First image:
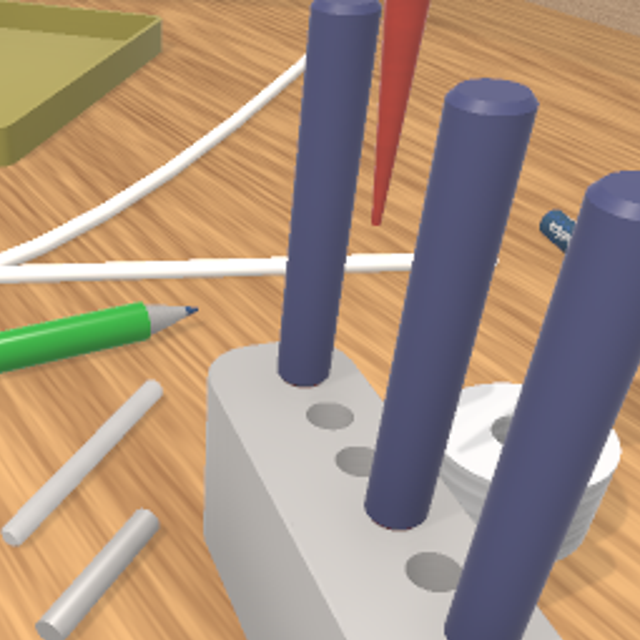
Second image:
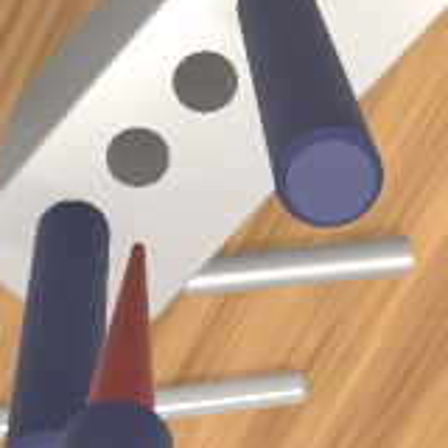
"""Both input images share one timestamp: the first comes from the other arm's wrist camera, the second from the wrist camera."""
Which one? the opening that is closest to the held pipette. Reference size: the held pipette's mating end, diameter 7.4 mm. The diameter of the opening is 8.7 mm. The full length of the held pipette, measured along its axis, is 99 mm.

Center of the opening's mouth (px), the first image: (330, 415)
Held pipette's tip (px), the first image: (375, 224)
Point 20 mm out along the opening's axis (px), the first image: (345, 313)
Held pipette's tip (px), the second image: (138, 248)
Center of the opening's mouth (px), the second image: (137, 157)
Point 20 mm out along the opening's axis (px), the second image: (137, 216)
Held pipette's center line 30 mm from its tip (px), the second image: (122, 394)
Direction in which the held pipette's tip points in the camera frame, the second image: [0.00, -0.53, 0.85]
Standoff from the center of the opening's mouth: 36 mm
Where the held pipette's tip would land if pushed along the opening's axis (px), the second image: (138, 137)
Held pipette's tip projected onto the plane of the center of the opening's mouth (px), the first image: (343, 421)
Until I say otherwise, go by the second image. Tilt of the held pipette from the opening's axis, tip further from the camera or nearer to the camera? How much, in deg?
Nearer, 3 degrees
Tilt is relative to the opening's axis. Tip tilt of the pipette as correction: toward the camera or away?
As correction, the tip should be tilted 3° away from the camera.
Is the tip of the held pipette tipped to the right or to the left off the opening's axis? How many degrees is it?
Right, 3 degrees
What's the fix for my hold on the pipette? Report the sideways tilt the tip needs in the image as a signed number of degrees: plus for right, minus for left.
-3°
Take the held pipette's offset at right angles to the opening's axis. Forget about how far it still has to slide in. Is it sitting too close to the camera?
Yes
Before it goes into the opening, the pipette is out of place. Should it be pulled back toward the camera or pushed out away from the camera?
Pushed out
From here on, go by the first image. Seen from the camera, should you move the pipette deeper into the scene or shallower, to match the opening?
Deeper
